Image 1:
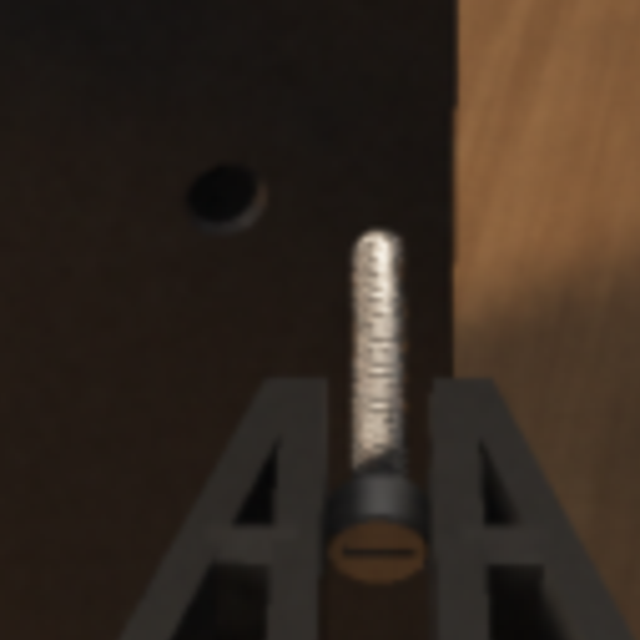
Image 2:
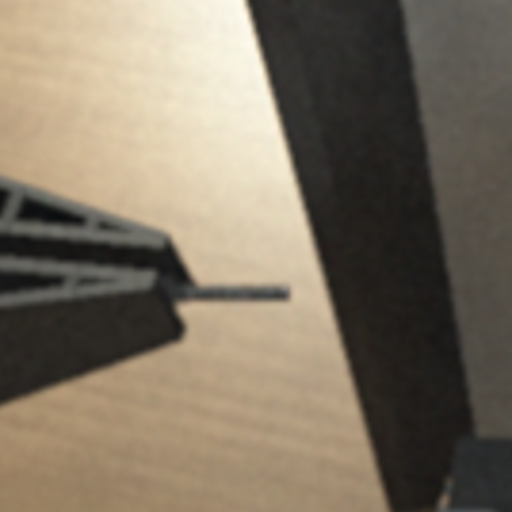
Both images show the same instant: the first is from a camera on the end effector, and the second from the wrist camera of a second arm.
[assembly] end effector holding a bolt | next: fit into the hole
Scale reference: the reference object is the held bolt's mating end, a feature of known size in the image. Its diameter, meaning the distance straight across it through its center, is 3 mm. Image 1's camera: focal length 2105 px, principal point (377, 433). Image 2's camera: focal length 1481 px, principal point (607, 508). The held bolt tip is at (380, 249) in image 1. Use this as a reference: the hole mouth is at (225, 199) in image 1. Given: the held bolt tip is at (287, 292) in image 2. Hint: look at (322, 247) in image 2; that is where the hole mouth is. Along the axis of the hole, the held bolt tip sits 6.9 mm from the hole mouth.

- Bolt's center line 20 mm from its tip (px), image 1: (378, 500)
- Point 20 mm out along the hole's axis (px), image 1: (313, 402)
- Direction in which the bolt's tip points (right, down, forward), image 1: [0.00, -0.74, 0.67]
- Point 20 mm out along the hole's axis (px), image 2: (204, 268)
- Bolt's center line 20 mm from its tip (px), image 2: (174, 294)
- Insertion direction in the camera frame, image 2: [0.98, -0.19, 0.09]
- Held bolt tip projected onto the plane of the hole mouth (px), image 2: (328, 285)
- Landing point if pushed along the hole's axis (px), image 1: (348, 186)

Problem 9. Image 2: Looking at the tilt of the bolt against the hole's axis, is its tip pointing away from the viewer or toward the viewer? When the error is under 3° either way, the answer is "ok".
Toward

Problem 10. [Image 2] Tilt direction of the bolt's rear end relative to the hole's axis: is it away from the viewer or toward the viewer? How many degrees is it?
Away, 16°

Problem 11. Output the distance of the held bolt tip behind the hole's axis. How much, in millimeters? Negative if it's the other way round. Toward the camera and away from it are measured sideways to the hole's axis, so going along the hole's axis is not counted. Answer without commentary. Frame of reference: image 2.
-4.8

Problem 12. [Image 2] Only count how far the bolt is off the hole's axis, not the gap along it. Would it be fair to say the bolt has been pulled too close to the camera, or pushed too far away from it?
pulled

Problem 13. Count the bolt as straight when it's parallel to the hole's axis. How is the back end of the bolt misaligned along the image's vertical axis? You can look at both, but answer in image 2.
Tilted up

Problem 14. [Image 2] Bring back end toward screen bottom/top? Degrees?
Toward screen bottom, 9°

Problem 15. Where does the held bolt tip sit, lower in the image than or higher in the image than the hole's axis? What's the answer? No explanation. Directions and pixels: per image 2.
Lower

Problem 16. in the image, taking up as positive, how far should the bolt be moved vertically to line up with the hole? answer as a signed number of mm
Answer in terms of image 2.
+6.3 mm
